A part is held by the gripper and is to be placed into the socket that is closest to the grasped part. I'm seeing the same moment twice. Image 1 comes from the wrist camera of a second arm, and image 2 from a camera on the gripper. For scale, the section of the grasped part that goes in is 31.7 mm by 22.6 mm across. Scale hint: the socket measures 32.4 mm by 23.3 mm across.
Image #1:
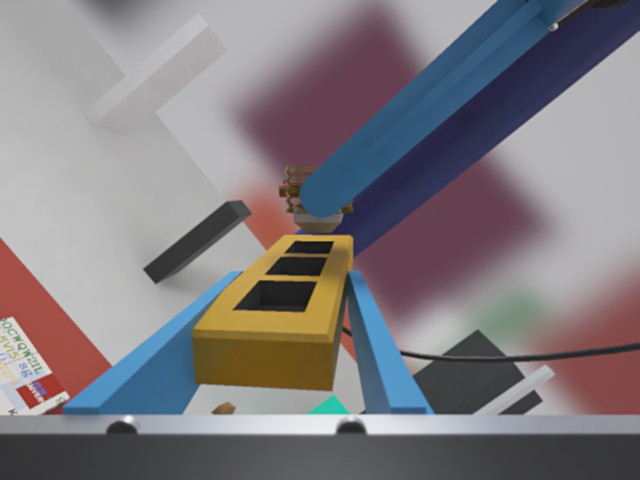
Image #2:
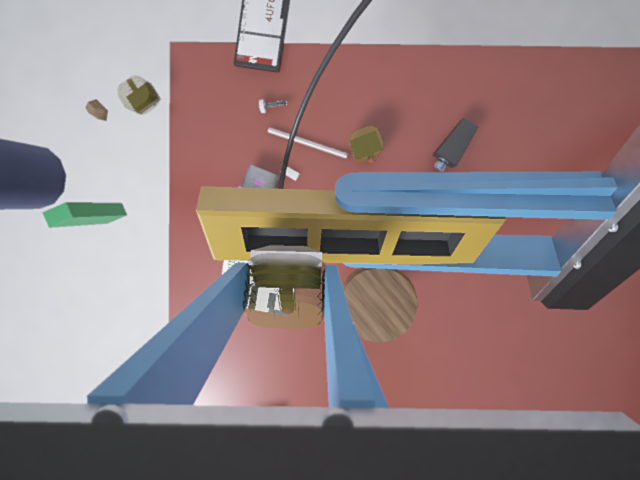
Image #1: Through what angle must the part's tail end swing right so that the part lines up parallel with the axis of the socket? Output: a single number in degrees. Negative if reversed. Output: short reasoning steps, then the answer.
Leading end at (320, 230)
10 mm back along its center line: (320, 211)
If it were straight, that would be at (320, 211)
The difference has a component of 0.0 px right
At about 1.95 px/mm, that's 0.0 / 1.95 = 0.0 mm
Its tail end leans asin(0.0 / 10) = 0° that way
Answer: 0
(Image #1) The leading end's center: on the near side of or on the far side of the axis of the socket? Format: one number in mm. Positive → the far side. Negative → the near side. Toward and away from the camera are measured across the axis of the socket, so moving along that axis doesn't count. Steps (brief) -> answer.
Image #1: leading end at (320, 230), socket at (310, 246)
Image #2: leading end at (288, 252), socket at (275, 240)
Let g be the gap along the axis, d the offset away from image #1's camera, and s the offset to the right in image #1
s ≈ 5.2 mm
In image #1 it looks 8.5 mm out along the axis: 0.98 g + 0.21 d = 8.5
In image #2 it looks 6.5 mm across the axis (right is positive): -0.98 d - 0.22 s = 6.5
Solving: g = 10.3 mm, d = -7.8 mm
Answer: -7.8
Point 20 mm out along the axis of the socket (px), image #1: (310, 210)
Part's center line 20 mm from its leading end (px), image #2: (285, 290)
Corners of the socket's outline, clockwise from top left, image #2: (240, 226), (308, 228), (307, 253), (246, 251)
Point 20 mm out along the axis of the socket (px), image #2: (273, 275)
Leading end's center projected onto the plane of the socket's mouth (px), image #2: (289, 234)
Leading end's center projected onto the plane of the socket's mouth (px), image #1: (320, 249)
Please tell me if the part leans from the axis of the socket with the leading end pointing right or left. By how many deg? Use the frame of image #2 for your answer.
1 deg right
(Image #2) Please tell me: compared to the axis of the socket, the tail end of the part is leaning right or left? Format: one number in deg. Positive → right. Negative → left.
-1
